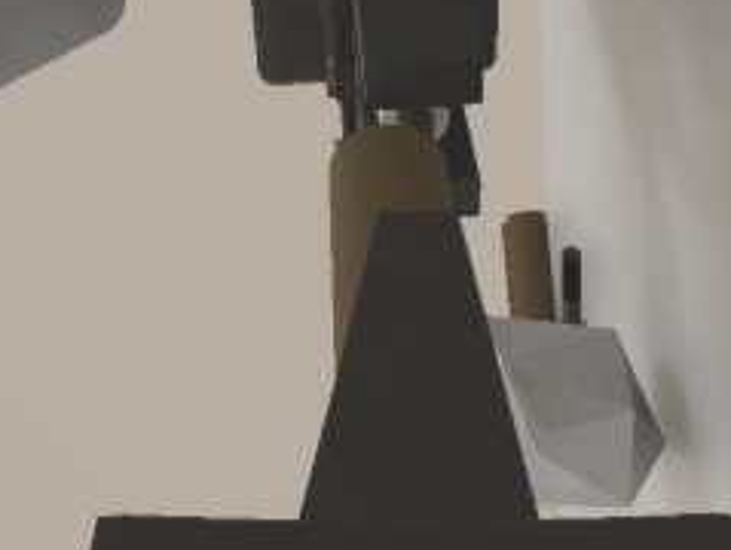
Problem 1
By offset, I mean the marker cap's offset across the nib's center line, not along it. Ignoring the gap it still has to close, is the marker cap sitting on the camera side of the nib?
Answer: Yes
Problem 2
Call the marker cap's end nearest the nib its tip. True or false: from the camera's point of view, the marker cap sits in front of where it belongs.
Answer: True
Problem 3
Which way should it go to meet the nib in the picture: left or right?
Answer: Right
